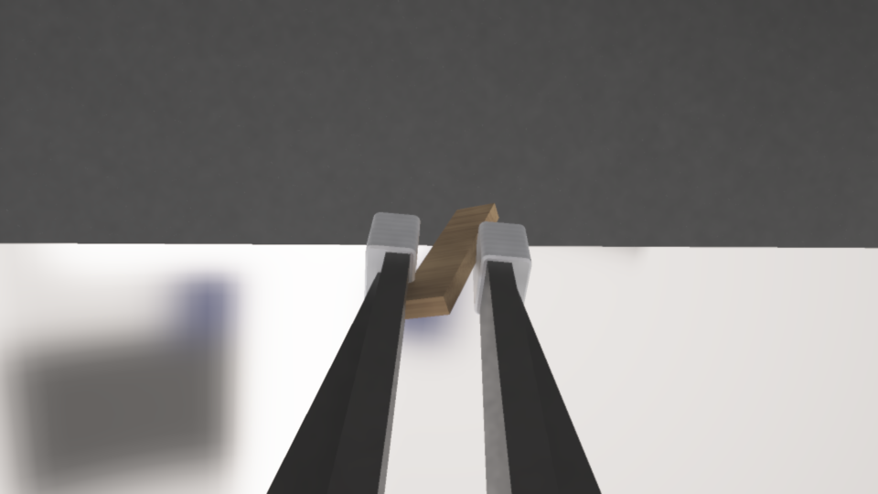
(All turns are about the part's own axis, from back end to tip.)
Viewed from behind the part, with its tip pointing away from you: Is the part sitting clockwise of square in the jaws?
No
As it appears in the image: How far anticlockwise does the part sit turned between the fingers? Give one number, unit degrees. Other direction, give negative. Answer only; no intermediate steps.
23
